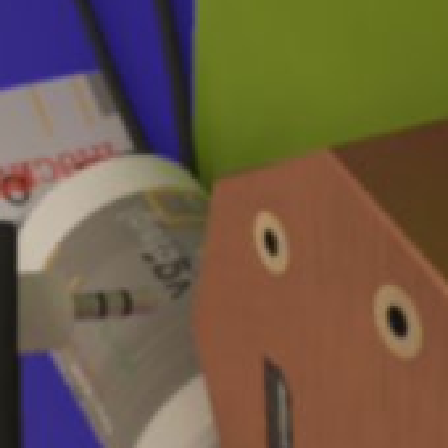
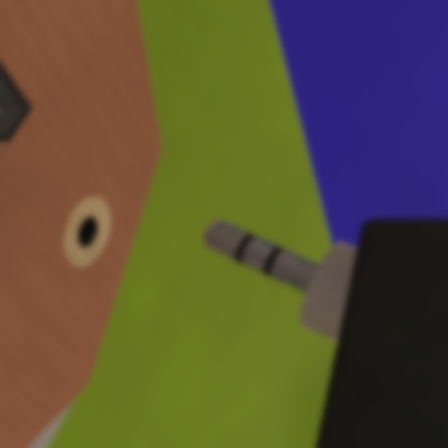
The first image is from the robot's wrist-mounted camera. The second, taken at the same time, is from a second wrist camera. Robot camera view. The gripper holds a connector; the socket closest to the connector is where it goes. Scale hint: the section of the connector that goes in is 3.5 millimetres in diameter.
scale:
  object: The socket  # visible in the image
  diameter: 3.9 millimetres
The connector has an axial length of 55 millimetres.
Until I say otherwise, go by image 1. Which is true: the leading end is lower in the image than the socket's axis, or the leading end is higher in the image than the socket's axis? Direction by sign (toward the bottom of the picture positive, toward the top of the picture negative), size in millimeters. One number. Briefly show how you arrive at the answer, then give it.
Leading end at (152, 300), socket at (271, 242)
Gap along the axis ≈ 16.8 mm
Pushed straight in, it lands at (265, 269)
Its miss has a component of 24.5 px toward the bottom of the picture
Scale that way ≈ 7.5 px/mm
Offset = 24.5 / 7.5 = 3.3 mm
Answer: 3.3
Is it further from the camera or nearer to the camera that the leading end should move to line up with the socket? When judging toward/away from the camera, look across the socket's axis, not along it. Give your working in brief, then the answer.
Image 1: leading end at (152, 300), socket at (271, 242)
Image 2: leading end at (208, 231), socket at (87, 231)
Let g be the gap along the axis, d the offset away from image 1's camera, and s the offset downward in image 1
s ≈ 3.3 mm
In image 1 it looks 16.6 mm out along the axis: 0.89 g + 0.45 d - 0.01 s = 16.6
In image 2 it looks -3.5 mm across the axis (down is positive): -1.0 d + 0.04 s = -3.5
Solving: g = 16.9 mm, d = 3.6 mm
Answer: Nearer
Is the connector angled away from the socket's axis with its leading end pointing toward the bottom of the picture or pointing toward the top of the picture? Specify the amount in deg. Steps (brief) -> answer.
Leading end at (152, 300)
10 mm back along its center line: (84, 306)
If it were straight, that would be at (82, 319)
The difference has a component of 11.9 px toward the top of the picture
At about 7.85 px/mm, that's 11.9 / 7.85 = 1.5 mm
Its rear end leans asin(1.5 / 10) = 9° that way, so its leading end points toward the bottom of the picture
Answer: Down, 9 degrees
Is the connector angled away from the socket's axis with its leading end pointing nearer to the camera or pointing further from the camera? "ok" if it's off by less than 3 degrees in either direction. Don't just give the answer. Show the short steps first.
If it were straight, the connector would be seen about 70° from end-on
It's seen about 60° from end-on
Its rear end leans 70 - 60 = 10° nearer to the camera, so its leading end points further from the camera
Answer: Further
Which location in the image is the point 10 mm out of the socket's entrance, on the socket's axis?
(203, 260)
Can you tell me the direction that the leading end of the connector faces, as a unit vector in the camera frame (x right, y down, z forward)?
[0.90, -0.07, 0.43]
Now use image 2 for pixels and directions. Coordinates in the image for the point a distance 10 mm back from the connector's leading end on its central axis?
(289, 268)
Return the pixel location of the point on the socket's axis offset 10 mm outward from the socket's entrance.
(162, 251)
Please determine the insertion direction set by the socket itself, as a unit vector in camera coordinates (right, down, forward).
[-0.93, -0.23, 0.27]
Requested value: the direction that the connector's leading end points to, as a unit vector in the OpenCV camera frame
[-0.90, -0.41, 0.12]
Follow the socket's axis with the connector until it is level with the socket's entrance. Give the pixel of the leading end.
(78, 197)
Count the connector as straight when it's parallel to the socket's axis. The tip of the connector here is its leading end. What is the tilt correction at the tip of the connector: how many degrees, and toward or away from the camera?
9° away from the camera
